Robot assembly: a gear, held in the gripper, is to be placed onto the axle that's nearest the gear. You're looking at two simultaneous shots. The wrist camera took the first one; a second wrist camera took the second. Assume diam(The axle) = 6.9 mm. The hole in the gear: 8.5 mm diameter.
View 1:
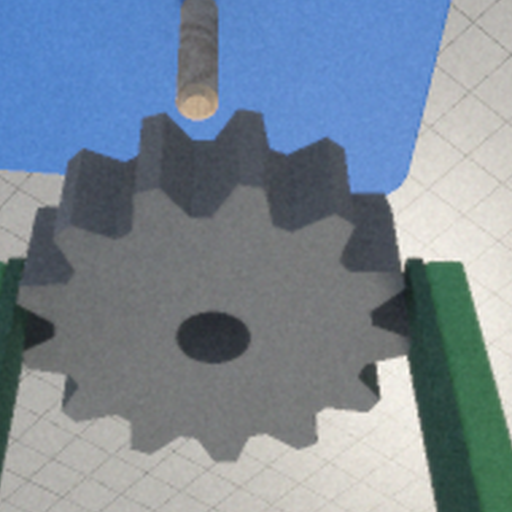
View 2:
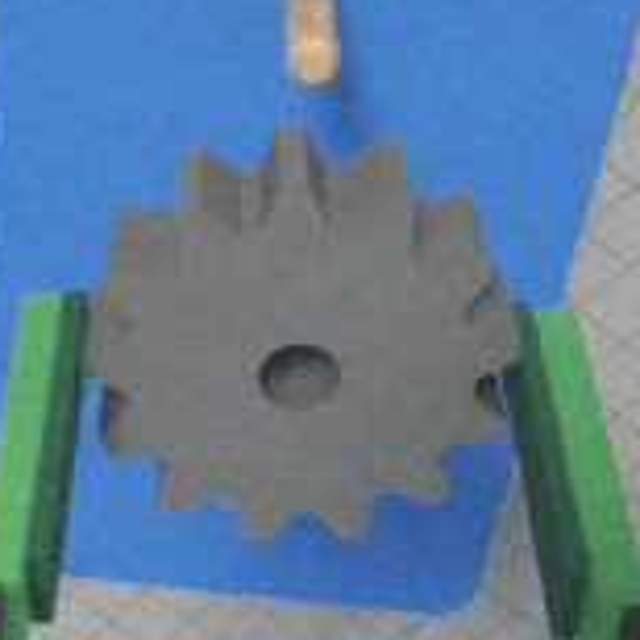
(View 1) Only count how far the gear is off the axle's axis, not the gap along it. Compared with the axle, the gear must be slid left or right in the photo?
Left
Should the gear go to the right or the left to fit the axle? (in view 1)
It should go to the left.
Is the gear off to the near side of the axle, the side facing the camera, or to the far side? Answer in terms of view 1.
near
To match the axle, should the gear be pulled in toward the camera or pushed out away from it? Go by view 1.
Pushed out
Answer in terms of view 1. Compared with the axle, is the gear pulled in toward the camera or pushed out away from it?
Pulled in
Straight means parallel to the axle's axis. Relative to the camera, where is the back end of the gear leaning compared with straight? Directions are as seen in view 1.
Away from the camera
